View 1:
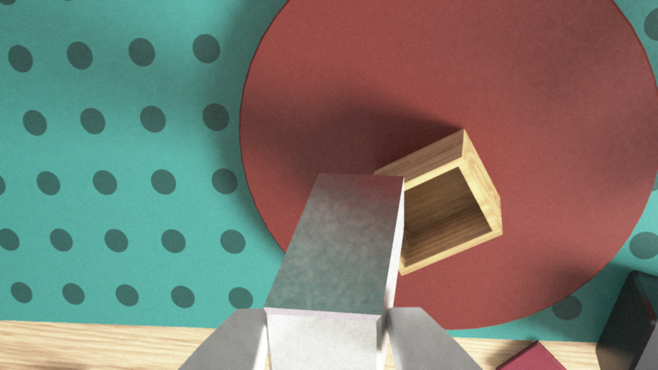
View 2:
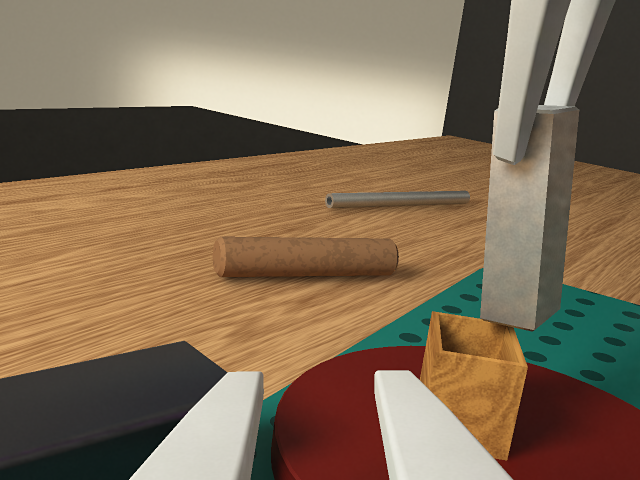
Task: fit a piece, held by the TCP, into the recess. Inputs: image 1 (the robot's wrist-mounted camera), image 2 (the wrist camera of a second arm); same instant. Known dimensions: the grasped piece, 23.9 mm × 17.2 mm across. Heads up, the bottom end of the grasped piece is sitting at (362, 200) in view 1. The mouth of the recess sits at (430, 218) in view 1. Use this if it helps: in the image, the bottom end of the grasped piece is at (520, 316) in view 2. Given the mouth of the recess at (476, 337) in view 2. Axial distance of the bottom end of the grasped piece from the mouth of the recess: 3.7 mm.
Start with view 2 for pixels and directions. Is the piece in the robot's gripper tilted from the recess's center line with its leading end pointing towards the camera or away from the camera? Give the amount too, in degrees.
towards, 0.3 degrees

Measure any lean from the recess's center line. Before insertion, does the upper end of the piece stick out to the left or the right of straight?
left

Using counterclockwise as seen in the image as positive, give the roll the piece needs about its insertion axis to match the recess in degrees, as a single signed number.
28.7

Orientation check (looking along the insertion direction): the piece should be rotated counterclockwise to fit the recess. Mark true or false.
True

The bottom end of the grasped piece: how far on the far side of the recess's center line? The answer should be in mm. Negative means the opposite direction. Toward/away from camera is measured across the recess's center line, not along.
+16.6

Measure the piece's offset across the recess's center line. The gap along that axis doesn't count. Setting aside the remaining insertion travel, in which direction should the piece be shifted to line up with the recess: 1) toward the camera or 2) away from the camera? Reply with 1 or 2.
1

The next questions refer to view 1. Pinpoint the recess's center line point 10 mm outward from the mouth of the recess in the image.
(428, 232)

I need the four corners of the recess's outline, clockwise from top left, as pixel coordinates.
(369, 206), (458, 166), (492, 231), (404, 267)

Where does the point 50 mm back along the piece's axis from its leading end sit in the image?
(334, 303)

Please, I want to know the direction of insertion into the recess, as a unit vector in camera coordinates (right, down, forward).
[0.20, -0.34, 0.92]

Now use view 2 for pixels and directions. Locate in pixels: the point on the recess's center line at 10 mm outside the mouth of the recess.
(482, 306)

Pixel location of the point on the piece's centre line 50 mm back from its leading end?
(533, 158)

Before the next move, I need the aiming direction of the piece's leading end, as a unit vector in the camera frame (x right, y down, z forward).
[-0.01, 0.97, 0.24]

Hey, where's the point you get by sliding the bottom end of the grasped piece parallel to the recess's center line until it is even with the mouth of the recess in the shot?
(518, 327)

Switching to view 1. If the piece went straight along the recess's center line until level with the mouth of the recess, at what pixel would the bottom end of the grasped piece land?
(364, 195)

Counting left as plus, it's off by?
20.3 mm

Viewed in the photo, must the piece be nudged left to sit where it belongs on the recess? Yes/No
No
